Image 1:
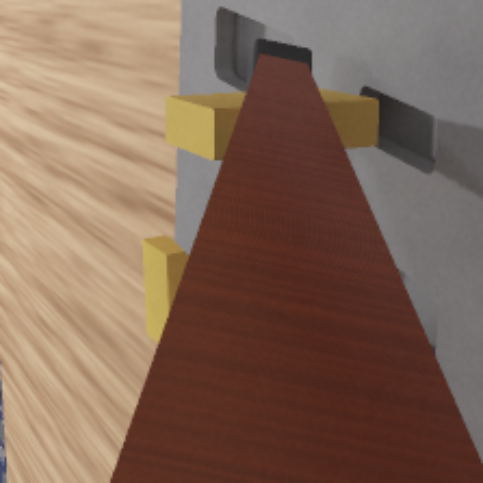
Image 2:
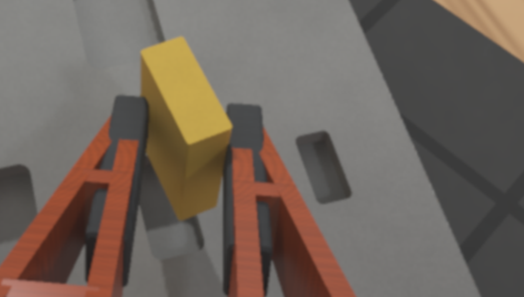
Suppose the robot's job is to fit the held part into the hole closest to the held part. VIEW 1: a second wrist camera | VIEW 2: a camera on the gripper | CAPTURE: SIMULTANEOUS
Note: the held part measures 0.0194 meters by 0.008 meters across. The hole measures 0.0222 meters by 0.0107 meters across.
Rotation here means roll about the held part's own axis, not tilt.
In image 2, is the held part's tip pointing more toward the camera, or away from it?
away
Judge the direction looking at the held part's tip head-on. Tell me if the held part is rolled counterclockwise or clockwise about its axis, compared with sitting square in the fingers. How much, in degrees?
28° clockwise
